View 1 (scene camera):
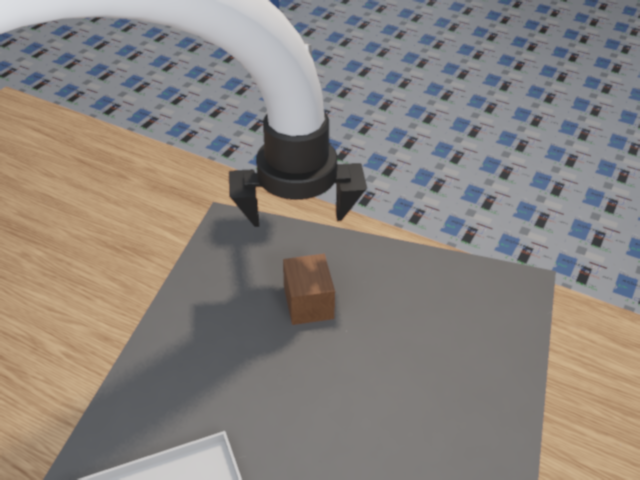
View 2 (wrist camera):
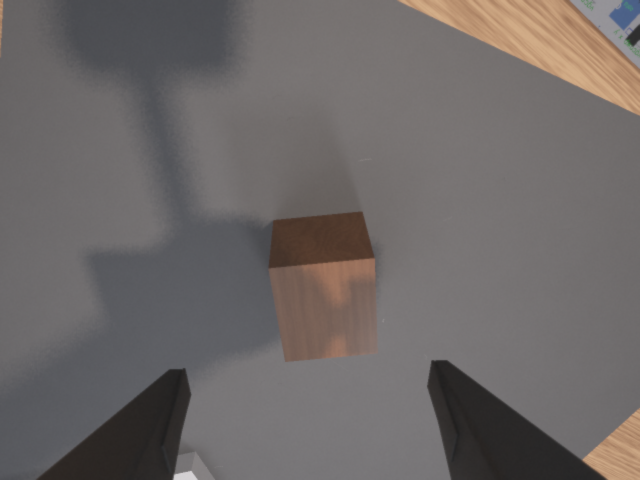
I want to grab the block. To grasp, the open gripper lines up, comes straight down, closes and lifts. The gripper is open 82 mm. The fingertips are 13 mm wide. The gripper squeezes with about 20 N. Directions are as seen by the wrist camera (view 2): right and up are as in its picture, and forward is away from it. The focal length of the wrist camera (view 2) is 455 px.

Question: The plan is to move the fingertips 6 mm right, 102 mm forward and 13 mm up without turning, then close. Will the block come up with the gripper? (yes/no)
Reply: yes

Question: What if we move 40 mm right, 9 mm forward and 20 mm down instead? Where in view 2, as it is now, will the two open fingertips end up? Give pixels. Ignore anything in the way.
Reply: [307, 430] and [533, 422]

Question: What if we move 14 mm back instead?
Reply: [175, 395] and [439, 386]

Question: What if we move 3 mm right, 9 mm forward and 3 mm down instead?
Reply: [203, 381] and [430, 373]

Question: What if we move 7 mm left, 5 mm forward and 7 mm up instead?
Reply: [172, 357] and [404, 349]

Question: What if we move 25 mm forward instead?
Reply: [206, 361] and [413, 355]

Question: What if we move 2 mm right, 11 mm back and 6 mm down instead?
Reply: [186, 412] and [444, 402]

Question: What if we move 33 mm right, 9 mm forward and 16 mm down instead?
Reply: [289, 418] and [515, 410]

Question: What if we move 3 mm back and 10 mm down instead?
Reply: [187, 415] and [432, 406]
